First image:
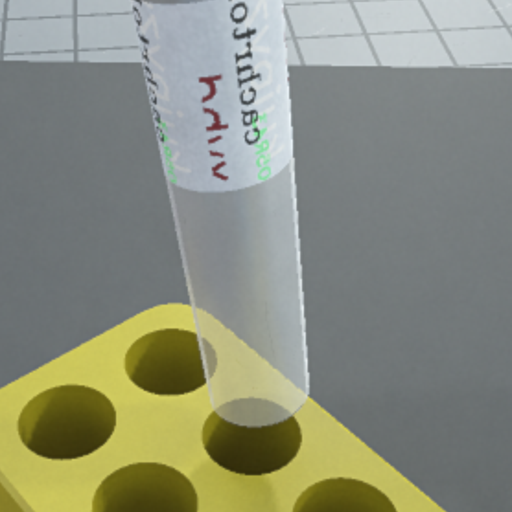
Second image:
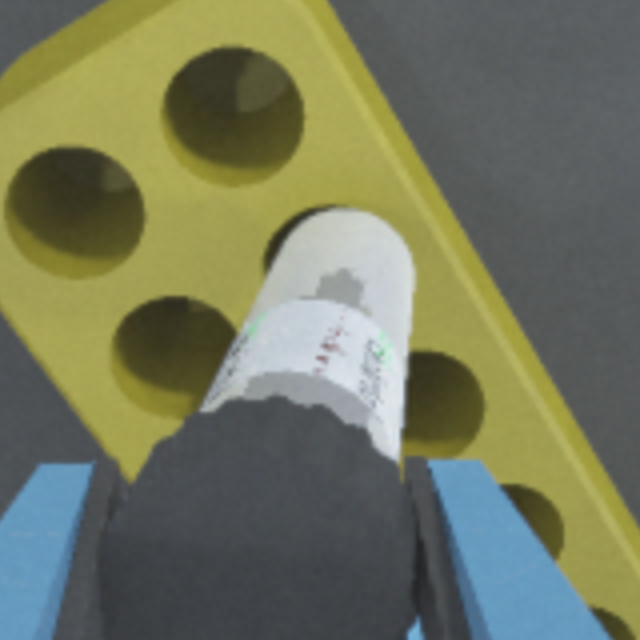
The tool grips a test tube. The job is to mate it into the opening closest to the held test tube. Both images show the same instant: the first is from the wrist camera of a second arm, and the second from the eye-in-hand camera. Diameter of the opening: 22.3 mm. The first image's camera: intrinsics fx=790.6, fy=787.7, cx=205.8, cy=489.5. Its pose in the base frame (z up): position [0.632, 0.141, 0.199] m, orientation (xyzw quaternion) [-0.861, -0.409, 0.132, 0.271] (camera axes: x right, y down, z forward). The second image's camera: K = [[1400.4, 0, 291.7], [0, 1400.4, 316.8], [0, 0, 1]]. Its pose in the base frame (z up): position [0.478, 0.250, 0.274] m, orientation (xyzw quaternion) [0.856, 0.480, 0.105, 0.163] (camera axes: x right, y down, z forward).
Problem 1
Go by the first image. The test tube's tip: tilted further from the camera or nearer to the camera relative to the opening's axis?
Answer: nearer
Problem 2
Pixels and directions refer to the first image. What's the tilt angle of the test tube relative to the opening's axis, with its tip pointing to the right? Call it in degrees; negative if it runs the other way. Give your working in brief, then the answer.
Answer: Tip at [259, 394]
50 mm back along its center line: [230, 176]
If it were straight, that would be at [274, 188]
The difference has a component of 45.5 px to the left
At about 6.07 px/mm, that's 45.5 / 6.07 = 7.5 mm
Its back end leans asin(7.5 / 50) = 9° that way, so its tip points to the right
Answer: +9
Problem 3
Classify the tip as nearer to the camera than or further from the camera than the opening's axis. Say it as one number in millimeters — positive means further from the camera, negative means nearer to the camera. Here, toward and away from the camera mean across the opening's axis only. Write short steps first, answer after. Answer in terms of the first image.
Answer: The first image: tip at [259, 394], opening at [251, 435]
The second image: tip at [345, 275], opening at [330, 270]
Let g be the gap along the axis, d the offset away from the first image's camera, and s the offset to the right in the first image
s ≈ 1.1 mm
In the first image it looks 8.8 mm out along the axis: 0.63 g + 0.78 d = 8.8
In the second image it looks 1.1 mm out along the axis: 0.35 g - 0.87 d + 0.33 s = 1.1
Solving: g = 10.0 mm, d = 3.2 mm
Answer: +3.2
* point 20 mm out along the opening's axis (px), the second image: [336, 317]
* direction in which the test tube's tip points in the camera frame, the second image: [0.11, -0.27, 0.96]
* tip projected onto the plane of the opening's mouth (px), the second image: [341, 253]
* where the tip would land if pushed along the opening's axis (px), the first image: [257, 424]
